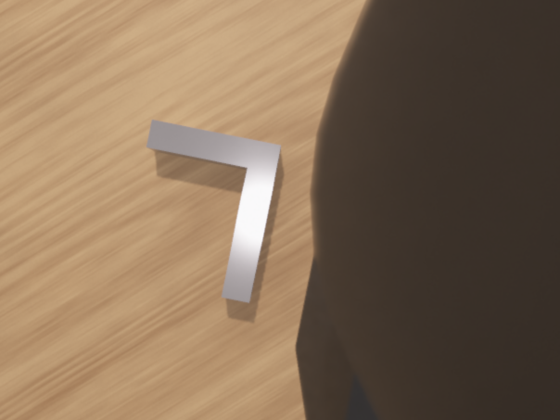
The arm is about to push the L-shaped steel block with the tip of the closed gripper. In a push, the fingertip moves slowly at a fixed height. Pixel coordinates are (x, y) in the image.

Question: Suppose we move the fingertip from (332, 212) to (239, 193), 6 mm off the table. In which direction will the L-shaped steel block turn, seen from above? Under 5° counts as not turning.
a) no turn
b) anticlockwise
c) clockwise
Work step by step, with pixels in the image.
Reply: In the image, it goes mostly left.
The center of mass is at (232, 191).
The push's line passes through the center of mass.
Pushing left, through the center of mass, slides it with almost no turn.
Answer: a
